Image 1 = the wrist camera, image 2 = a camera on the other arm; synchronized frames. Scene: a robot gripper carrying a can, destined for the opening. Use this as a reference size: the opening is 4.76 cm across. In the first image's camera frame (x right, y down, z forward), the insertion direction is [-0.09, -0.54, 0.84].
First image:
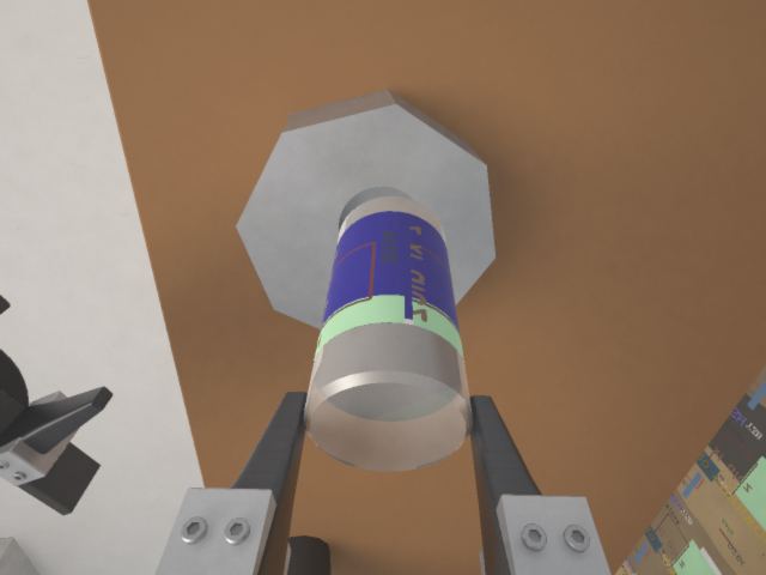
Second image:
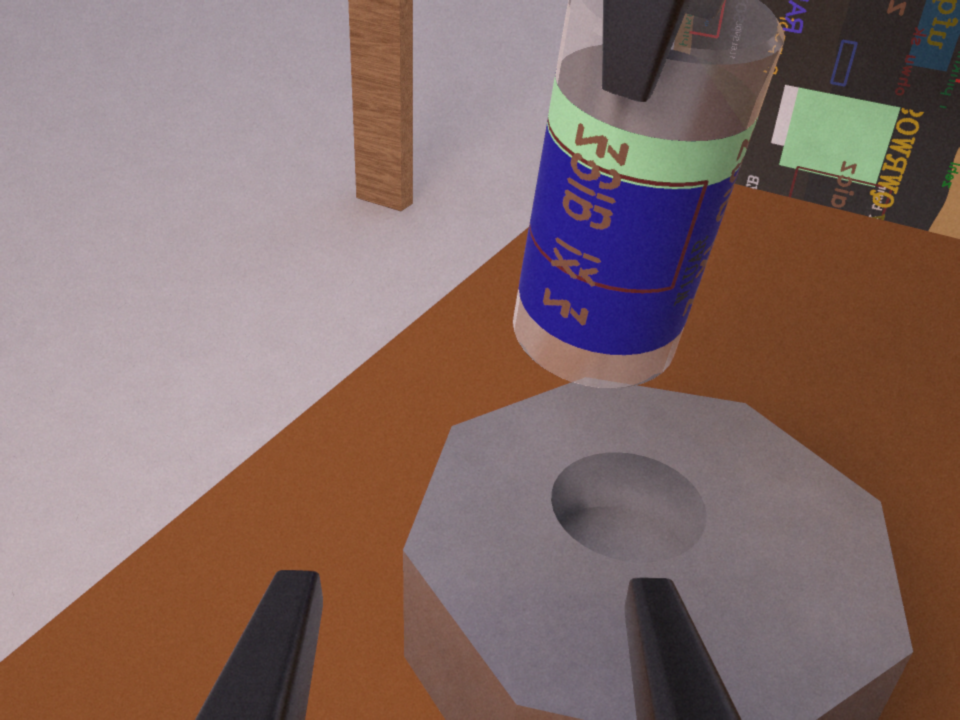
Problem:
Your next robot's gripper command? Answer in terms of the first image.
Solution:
Swing the can's rear end 7 degrees right and 6 degrees towards the camera, pivoting on its leading end. Shift the can 3.8 mm left and 18.2 mm away from the camera. Then push it straight in.
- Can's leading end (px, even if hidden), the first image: (391, 241)
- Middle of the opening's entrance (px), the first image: (381, 227)
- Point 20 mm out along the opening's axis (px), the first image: (384, 243)
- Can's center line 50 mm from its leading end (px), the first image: (390, 322)
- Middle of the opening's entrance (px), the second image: (628, 503)
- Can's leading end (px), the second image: (593, 335)
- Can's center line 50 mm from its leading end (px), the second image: (633, 180)
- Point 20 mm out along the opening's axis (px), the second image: (637, 454)
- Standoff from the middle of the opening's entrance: 55.8 mm
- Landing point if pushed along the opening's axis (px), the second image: (572, 482)
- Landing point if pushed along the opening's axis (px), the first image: (382, 195)
